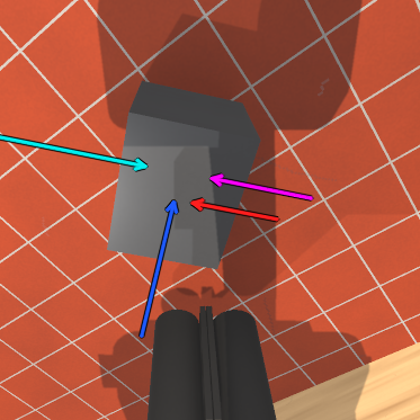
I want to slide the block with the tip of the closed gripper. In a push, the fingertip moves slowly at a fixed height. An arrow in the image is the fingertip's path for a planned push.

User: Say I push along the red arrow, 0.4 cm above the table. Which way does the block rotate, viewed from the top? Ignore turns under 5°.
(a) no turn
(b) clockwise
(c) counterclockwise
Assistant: b
